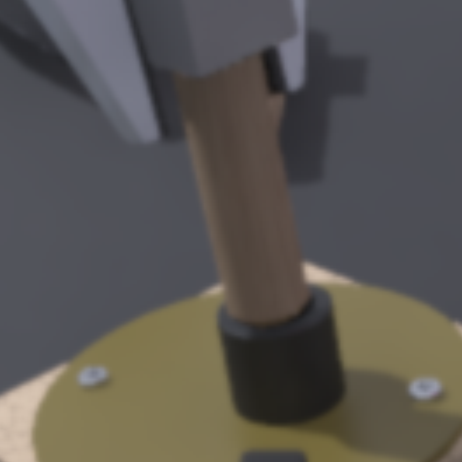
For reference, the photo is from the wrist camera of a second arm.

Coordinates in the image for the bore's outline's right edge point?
(315, 298)
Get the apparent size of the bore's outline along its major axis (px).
85
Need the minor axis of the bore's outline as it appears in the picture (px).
40
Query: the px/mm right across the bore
6.4
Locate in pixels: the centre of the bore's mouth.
(273, 305)
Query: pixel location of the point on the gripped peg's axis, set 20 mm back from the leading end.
(244, 193)
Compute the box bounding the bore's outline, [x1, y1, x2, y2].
[231, 285, 315, 327]
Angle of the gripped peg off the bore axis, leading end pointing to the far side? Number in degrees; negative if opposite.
1.2
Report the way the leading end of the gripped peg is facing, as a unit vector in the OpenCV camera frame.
[0.20, 0.92, 0.33]
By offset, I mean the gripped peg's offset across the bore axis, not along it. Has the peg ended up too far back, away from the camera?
No
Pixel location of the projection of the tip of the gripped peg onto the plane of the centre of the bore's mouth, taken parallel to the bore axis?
(272, 324)
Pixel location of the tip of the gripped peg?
(270, 311)
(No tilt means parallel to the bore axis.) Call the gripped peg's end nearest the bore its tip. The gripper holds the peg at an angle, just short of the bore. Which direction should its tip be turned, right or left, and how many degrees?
Left, 2.2 degrees
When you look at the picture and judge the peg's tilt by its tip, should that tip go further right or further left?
The tip should go further left.
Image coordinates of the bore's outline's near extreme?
(277, 326)
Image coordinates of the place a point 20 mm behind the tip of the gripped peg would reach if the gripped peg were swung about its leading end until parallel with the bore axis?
(249, 191)
